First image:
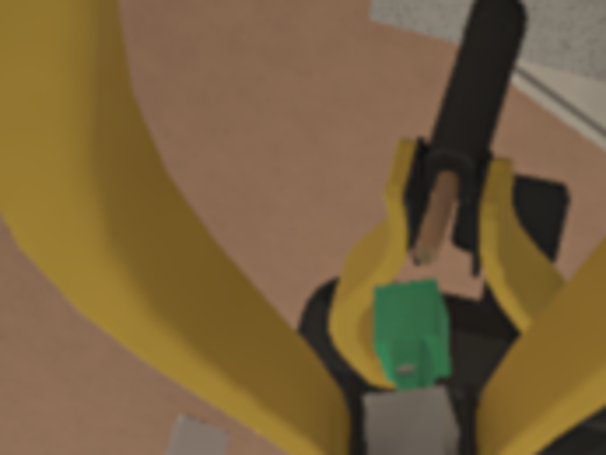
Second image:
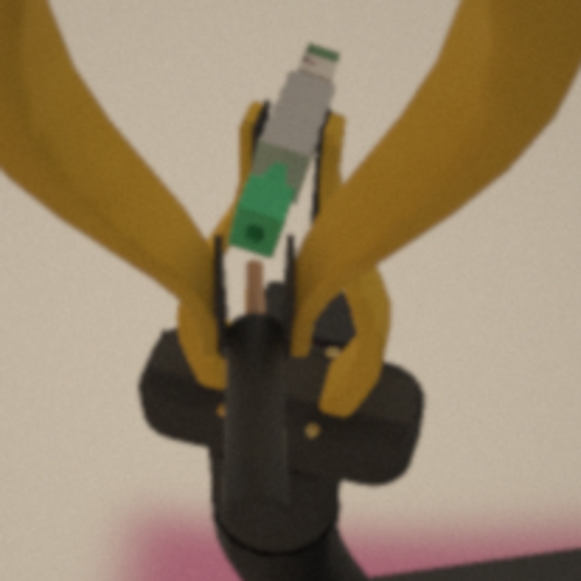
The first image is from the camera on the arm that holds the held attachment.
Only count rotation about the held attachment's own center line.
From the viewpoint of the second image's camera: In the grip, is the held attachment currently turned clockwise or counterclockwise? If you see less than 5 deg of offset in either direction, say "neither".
Clockwise

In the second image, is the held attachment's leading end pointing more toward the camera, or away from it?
Toward

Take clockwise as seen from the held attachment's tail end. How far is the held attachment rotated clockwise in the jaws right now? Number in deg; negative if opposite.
-11
